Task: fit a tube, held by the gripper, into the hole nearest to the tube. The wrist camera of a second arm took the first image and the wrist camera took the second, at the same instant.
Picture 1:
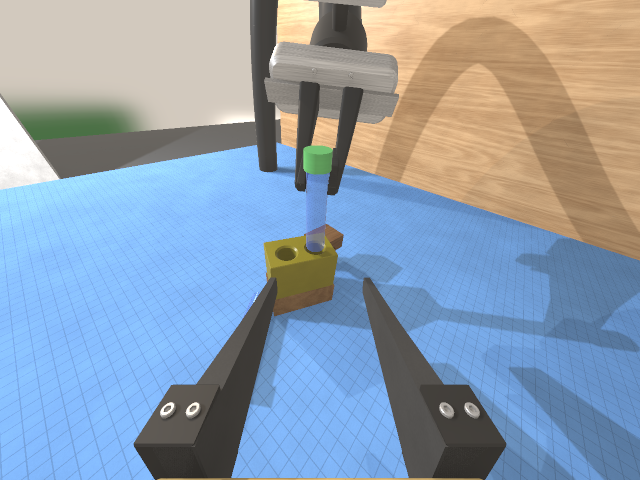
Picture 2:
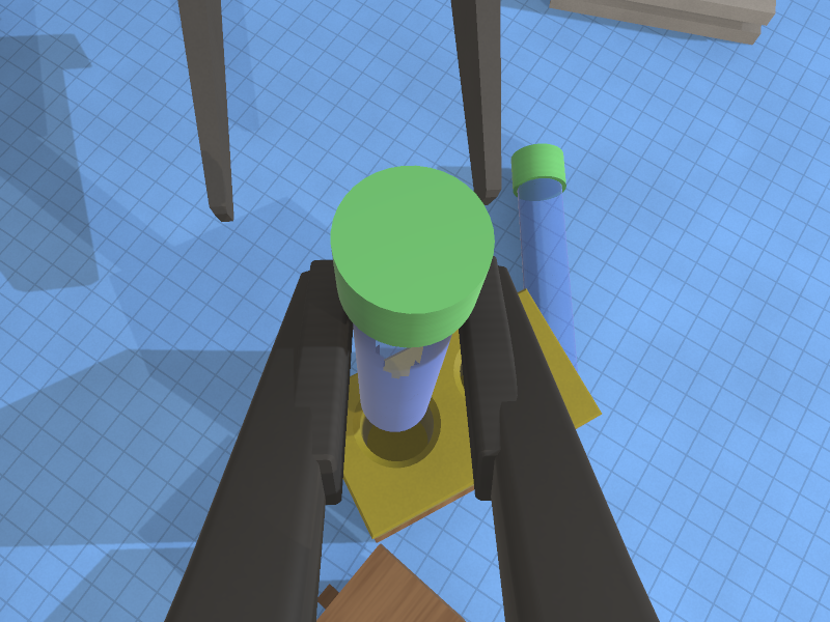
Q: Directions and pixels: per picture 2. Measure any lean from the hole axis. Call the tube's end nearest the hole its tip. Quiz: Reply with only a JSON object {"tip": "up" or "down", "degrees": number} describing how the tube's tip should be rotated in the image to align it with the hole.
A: {"tip": "up", "degrees": 2.1}
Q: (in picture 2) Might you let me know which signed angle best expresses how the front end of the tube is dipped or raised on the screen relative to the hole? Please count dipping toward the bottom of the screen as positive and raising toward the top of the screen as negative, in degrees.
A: +2.1°
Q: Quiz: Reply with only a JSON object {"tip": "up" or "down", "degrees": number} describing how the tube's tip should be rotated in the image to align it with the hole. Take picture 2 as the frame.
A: {"tip": "up", "degrees": 2.1}
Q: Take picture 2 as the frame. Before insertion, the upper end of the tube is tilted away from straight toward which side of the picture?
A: Right
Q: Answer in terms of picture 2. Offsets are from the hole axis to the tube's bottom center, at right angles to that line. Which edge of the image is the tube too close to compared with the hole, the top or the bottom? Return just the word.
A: top
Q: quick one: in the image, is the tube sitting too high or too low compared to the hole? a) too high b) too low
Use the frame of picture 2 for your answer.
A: a
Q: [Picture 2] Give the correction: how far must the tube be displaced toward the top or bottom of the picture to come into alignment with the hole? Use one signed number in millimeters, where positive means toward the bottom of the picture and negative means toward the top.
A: +6 mm
